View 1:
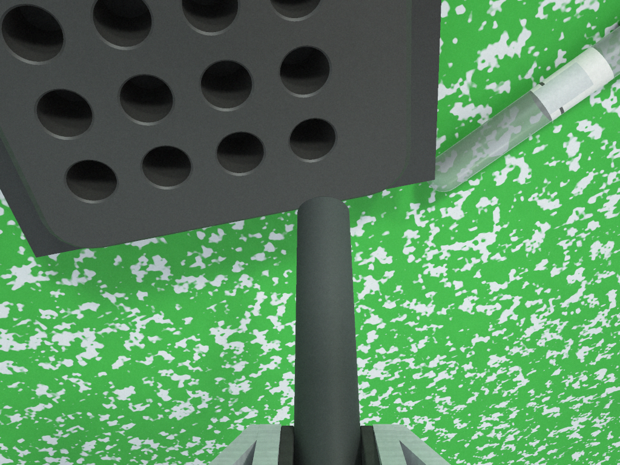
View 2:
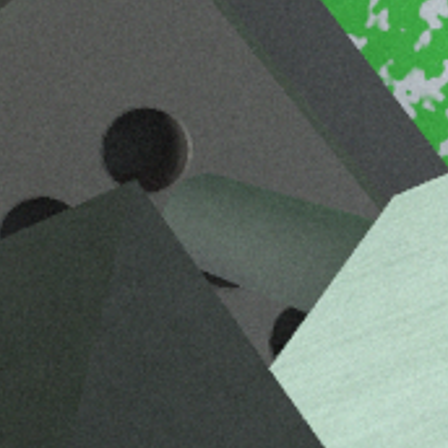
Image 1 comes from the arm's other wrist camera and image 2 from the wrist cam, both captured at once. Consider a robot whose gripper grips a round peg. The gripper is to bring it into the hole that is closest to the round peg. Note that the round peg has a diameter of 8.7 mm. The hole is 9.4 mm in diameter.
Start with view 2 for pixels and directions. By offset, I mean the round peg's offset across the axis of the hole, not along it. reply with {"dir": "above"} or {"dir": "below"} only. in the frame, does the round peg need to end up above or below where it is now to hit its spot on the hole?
{"dir": "above"}

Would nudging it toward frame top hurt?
No

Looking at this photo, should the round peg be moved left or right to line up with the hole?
It should be moved left.

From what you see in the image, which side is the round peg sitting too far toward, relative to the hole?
The right

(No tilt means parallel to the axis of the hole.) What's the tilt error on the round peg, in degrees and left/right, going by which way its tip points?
17° left
